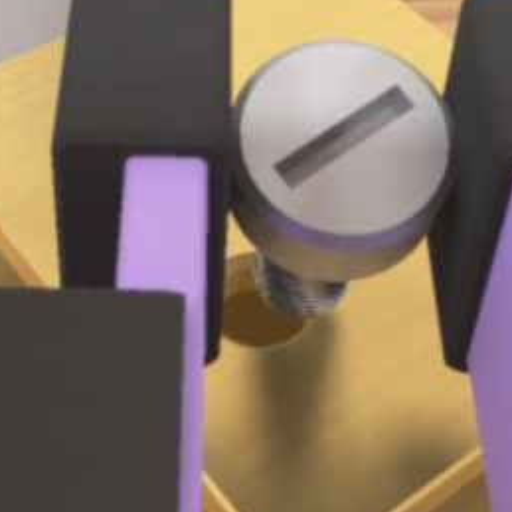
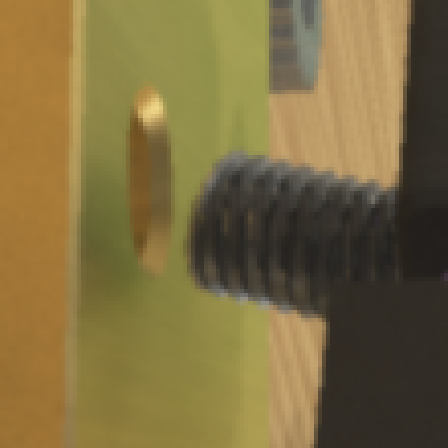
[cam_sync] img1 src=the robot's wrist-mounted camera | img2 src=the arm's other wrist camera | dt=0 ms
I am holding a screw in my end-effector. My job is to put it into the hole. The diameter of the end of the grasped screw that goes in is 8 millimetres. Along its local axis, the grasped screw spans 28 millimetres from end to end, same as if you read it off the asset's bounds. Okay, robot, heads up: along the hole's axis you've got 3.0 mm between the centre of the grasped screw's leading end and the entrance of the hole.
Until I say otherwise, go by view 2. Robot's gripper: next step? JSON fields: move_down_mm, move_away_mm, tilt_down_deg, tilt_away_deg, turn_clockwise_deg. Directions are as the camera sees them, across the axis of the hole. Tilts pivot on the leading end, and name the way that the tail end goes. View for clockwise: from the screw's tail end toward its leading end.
{"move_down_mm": -2.2, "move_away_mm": -2.3, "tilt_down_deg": -14, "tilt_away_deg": 14, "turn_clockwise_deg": 0}
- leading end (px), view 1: [300, 274]
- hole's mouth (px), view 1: [260, 298]
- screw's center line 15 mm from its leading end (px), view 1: [321, 208]
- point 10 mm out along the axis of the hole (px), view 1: [268, 220]
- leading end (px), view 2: [218, 220]
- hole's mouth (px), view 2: [151, 182]
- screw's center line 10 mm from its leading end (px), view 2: [393, 261]
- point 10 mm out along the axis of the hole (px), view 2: [343, 175]
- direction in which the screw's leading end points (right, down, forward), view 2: [-0.95, -0.21, 0.24]
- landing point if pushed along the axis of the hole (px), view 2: [162, 222]
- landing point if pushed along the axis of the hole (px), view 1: [297, 297]
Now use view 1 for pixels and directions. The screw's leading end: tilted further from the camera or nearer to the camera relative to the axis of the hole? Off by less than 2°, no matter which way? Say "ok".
further
